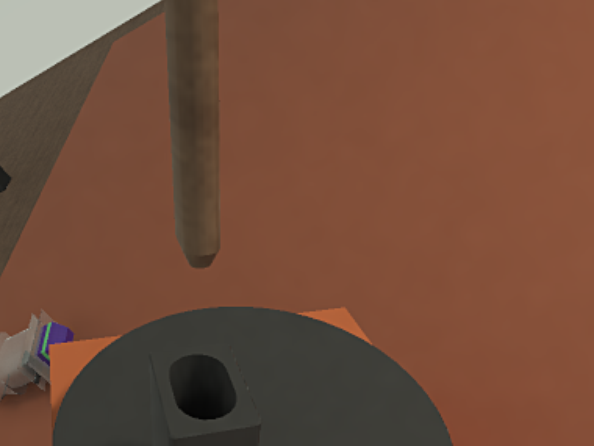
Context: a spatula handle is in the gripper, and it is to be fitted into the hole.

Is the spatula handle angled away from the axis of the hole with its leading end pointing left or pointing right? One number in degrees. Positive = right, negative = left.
3
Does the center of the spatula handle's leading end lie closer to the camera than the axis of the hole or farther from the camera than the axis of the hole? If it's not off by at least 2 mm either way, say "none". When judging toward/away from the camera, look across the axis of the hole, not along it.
Farther
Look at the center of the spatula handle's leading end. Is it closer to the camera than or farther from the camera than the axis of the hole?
Farther
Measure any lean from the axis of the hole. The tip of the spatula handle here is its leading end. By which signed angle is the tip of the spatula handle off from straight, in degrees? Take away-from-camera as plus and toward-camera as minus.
-7°
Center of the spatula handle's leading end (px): (197, 259)
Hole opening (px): (201, 385)
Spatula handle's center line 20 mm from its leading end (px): (194, 160)
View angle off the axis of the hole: 46°
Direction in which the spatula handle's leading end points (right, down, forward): [0.03, 0.88, 0.47]
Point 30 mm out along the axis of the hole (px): (205, 269)
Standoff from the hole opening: 28.3 mm
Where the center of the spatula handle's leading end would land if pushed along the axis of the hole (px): (195, 365)
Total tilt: 7°
